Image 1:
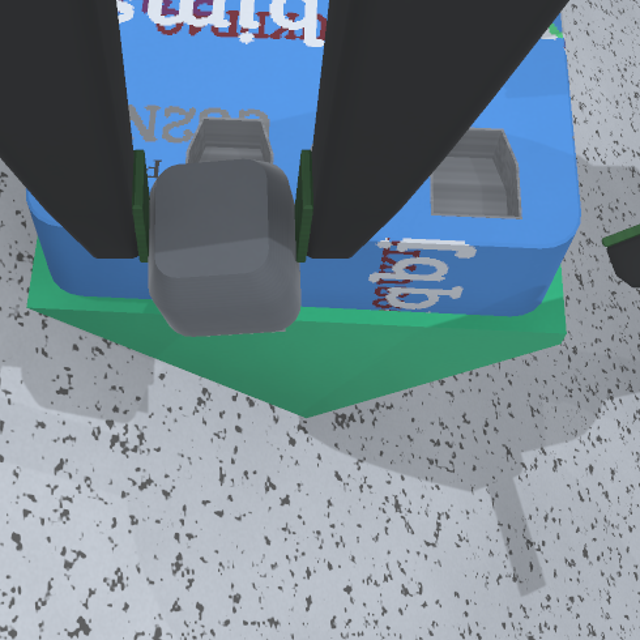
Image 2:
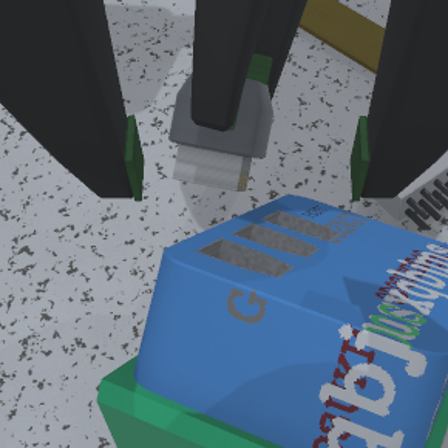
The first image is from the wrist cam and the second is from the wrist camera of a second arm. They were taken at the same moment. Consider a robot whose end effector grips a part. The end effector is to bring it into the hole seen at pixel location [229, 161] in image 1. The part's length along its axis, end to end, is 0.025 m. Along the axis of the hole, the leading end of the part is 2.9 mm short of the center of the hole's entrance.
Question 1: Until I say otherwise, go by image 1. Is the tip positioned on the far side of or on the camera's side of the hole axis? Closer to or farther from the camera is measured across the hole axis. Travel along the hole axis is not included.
camera's side
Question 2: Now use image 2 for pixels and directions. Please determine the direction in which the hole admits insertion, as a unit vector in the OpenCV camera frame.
[-0.25, 0.95, 0.19]
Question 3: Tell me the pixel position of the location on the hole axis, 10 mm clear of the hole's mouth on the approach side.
(313, 184)
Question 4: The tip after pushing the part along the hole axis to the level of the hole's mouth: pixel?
(207, 197)
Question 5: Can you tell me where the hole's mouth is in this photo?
(302, 225)
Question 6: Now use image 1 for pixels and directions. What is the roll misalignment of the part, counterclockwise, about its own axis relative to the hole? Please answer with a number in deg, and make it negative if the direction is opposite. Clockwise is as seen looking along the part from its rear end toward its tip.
+3.6
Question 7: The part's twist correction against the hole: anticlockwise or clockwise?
The twist correction is clockwise.
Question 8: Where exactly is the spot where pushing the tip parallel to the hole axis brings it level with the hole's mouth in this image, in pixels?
(241, 294)
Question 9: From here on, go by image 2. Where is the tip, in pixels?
(210, 185)
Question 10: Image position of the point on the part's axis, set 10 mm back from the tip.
(218, 142)
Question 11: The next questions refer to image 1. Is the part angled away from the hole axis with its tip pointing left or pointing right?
right
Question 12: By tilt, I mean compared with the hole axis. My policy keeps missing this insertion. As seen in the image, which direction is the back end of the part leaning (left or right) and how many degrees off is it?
Left, 8.4 degrees
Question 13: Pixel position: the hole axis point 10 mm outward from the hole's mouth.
(228, 125)
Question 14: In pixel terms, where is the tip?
(241, 285)
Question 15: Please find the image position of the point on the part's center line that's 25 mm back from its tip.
(211, 218)
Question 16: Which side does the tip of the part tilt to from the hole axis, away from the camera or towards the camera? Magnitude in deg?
away, 5.9 degrees
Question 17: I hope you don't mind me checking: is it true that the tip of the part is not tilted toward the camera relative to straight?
Yes
